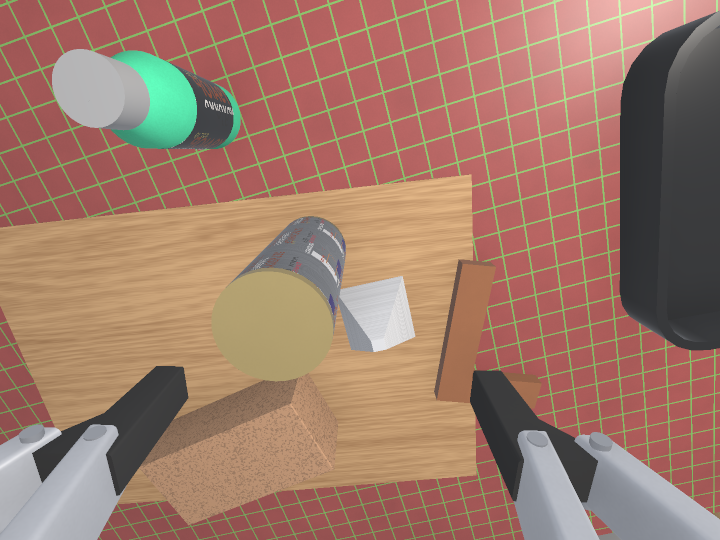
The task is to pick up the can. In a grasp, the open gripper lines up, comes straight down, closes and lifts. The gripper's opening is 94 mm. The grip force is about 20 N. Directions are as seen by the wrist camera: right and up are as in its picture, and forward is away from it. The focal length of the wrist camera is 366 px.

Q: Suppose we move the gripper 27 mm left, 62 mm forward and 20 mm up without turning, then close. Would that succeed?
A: Yes

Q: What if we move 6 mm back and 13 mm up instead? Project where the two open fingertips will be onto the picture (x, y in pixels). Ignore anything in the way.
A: (176, 347) and (477, 351)

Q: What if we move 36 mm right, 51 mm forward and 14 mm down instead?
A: (314, 378) and (515, 380)

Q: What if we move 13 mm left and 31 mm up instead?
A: (147, 289) and (432, 292)

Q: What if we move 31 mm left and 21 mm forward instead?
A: (131, 366) and (374, 369)

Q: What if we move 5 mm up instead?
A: (186, 367) and (471, 371)

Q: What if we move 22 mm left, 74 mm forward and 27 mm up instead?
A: (210, 289) and (387, 292)

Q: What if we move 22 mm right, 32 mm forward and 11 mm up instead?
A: (275, 332) and (500, 335)

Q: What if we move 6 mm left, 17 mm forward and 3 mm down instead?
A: (191, 378) and (441, 381)
